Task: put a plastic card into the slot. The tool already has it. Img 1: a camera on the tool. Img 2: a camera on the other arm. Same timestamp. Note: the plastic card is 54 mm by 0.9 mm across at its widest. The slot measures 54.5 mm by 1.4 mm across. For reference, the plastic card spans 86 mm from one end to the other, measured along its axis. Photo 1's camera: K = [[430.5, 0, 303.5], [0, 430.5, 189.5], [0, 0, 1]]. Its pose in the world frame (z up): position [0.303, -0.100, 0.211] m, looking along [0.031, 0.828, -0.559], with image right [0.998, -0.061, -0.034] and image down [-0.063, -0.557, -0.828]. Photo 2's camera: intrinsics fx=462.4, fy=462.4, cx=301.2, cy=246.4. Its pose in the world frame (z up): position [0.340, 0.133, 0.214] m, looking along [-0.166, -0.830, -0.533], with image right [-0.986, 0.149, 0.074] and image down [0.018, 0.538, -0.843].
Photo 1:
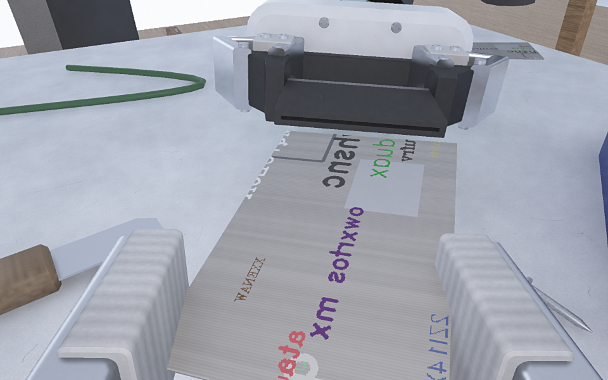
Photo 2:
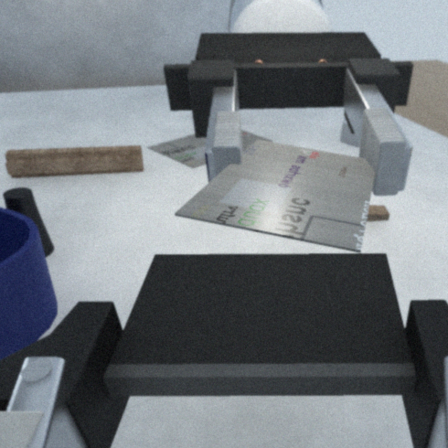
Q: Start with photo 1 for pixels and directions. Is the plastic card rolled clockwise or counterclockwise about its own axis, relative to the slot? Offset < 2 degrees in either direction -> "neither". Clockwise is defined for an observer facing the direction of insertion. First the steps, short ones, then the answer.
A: Across its tip, its midline runs from [291, 131] to [452, 143]
Matched to the slot, that would run from [290, 124] to [450, 151]
So it's rolled about 6° counterclockwise
=> counterclockwise
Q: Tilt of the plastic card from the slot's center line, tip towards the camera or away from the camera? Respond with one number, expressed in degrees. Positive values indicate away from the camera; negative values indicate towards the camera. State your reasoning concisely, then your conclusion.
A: Tip at [367, 137]
50 mm back along its center line: [330, 248]
If it were straight, that would be at [377, 227]
The difference has a component of 21.3 px away from the camera
At about 3.63 px/mm, that's 21.3 / 3.63 = 5.9 mm
Its back end leans asin(5.9 / 50) = 7° that way, so its tip points towards the camera
=> -7
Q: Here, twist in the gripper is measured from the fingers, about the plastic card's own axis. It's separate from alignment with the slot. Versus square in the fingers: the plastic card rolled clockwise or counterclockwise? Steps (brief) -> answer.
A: Across its tip, its midline runs from [291, 131] to [452, 143]
Square in the fingers, that would run from [290, 123] to [450, 152]
So it's rolled about 7° counterclockwise
=> counterclockwise
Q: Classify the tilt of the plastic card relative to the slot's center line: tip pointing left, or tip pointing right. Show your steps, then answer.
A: Tip at [367, 137]
50 mm back along its center line: [330, 248]
If it were straight, that would be at [377, 227]
The difference has a component of 49.9 px left
At about 4.48 px/mm, that's 49.9 / 4.48 = 11.1 mm
Its back end leans asin(11.1 / 50) = 13° that way, so its tip points right
=> right
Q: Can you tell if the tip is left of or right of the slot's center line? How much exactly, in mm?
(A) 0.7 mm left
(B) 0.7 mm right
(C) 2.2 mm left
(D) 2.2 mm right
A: D
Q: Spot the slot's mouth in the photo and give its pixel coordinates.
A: [359, 123]
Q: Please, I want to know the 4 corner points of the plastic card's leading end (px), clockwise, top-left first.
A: [291, 130], [452, 142], [452, 144], [291, 132]
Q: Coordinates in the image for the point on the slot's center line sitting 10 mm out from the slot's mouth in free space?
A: [360, 134]
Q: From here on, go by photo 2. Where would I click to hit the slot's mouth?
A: [271, 261]
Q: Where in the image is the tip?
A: [265, 232]
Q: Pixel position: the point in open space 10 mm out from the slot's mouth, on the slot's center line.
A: [272, 239]
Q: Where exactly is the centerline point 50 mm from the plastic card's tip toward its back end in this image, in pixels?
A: [300, 176]
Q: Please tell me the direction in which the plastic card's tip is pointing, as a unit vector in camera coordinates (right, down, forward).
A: [-0.19, 0.45, -0.87]
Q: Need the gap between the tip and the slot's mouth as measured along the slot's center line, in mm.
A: 12.5 mm
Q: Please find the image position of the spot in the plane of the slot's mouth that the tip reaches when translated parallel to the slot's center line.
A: [262, 260]
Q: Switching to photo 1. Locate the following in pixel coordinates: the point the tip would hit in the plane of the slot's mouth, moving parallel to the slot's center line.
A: [366, 123]
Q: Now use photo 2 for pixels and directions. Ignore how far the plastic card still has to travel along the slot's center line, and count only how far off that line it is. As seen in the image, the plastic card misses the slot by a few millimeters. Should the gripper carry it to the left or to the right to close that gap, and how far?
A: To the right, 2.2 mm
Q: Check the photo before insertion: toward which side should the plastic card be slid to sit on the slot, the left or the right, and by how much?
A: The right, 2.2 mm
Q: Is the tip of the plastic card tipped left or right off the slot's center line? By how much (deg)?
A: left, 12 degrees
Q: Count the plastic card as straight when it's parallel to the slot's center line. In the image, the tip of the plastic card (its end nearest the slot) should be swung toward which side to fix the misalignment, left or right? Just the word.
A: right
